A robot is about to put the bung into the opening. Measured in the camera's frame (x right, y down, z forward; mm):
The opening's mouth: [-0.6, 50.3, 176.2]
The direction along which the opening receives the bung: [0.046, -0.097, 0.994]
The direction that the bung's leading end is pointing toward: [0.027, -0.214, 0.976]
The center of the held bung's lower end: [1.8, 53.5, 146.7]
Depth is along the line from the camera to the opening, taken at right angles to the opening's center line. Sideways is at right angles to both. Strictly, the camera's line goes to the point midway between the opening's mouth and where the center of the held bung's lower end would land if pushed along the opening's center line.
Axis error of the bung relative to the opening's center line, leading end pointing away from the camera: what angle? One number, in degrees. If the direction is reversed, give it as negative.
-6.7
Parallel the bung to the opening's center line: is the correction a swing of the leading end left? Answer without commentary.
no
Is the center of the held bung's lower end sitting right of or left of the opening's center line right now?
right
